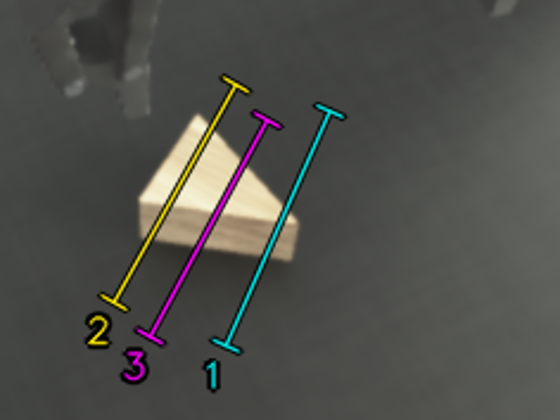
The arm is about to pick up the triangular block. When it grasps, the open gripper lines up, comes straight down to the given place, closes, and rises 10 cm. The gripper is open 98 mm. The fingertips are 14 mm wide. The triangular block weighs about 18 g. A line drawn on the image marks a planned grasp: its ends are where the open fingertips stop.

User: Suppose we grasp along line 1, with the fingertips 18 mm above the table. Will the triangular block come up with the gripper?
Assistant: Yes
